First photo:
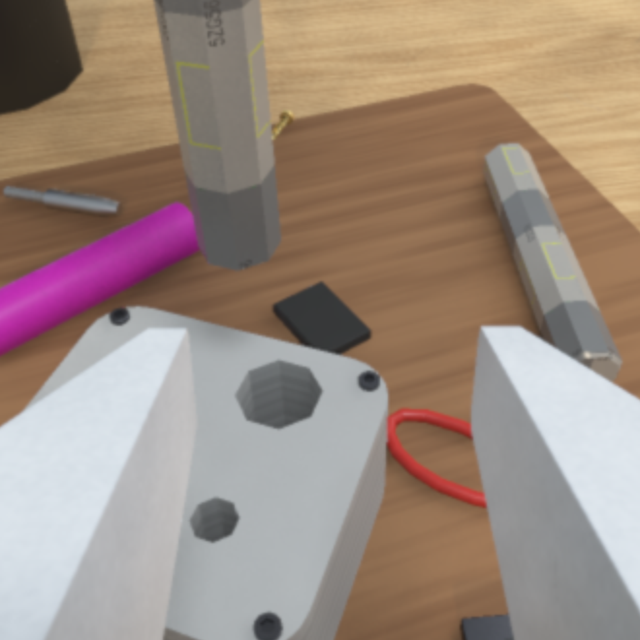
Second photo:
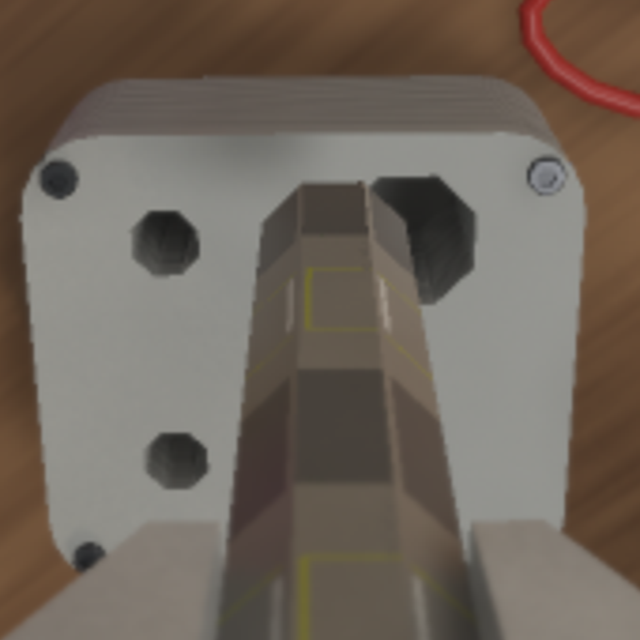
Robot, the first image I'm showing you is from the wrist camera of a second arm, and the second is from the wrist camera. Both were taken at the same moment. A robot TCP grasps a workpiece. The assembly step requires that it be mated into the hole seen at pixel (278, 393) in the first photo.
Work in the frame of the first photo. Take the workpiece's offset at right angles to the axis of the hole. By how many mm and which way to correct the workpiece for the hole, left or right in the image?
4.3 mm right
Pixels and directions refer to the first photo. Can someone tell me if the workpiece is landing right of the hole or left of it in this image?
It's landing left of it.
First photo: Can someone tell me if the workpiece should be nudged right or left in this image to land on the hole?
It should be nudged right.
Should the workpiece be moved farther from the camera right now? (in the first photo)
No
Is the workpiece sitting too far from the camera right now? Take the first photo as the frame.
Yes
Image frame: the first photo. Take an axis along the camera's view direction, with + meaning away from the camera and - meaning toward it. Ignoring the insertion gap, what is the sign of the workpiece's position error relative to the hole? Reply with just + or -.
+
